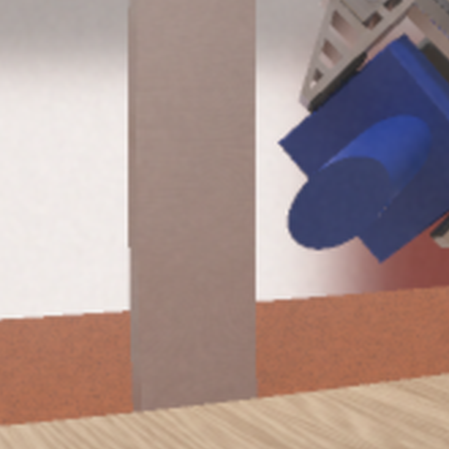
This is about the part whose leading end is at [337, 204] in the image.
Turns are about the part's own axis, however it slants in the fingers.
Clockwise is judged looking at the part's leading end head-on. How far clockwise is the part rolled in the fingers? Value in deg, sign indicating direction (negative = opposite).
4
